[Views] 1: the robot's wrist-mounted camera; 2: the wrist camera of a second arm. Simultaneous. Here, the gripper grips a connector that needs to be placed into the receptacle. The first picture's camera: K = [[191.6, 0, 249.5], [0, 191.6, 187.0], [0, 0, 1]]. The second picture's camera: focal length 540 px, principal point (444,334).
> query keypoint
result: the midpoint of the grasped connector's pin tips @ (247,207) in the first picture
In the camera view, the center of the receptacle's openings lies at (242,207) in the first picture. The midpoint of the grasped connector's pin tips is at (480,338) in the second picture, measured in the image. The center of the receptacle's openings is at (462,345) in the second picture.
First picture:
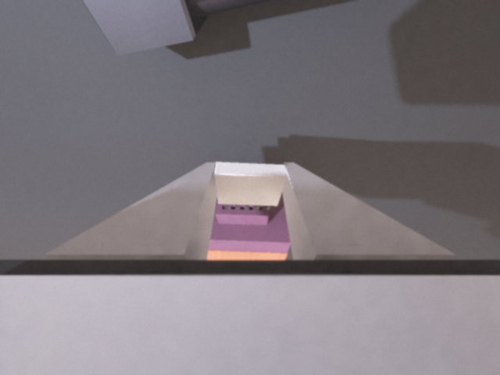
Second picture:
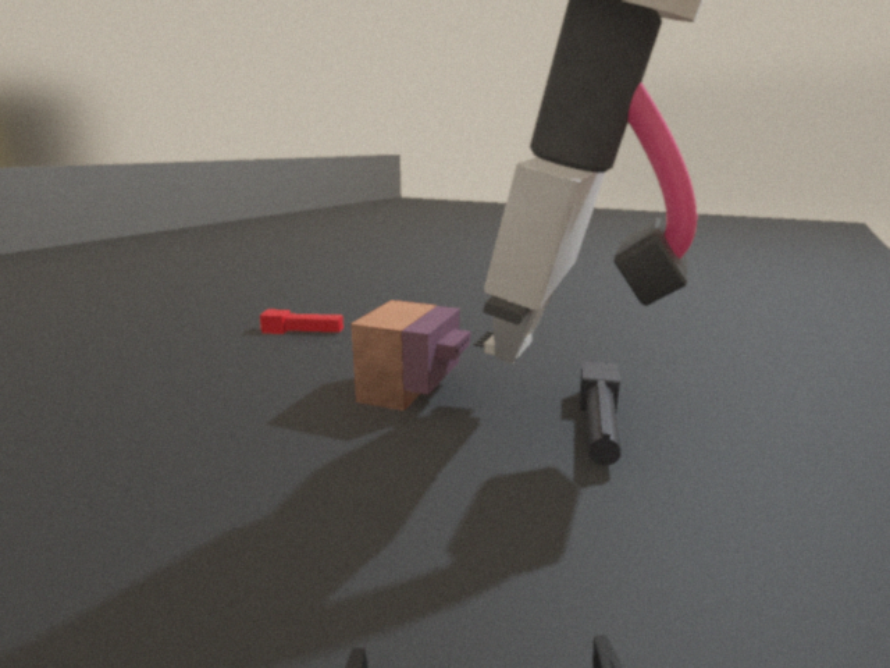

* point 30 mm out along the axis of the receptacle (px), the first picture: (238,172)
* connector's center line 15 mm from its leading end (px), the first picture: (248,190)
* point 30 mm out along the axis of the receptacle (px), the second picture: (508,351)
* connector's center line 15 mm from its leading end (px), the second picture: (503,341)
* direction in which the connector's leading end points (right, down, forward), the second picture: [-0.90, -0.14, 0.42]
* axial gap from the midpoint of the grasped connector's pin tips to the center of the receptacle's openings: 12.8 mm
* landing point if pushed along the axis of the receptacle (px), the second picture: (460,335)
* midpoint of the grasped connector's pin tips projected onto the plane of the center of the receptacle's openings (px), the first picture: (247,219)

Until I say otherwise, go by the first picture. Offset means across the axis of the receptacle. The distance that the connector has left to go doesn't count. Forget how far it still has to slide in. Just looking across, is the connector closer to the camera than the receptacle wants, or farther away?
closer

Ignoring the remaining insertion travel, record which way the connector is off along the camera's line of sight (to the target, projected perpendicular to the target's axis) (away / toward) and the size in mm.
Toward, 8.1 mm

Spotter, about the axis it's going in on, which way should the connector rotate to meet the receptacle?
Clockwise

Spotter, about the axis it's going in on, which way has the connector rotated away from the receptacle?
Counterclockwise

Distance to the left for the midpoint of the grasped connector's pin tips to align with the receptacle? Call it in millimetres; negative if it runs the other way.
2.4

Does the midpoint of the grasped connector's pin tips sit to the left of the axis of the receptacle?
no

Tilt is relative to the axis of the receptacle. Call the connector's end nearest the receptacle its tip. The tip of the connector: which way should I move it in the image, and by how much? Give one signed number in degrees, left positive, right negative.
-5.0°

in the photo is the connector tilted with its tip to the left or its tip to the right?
left
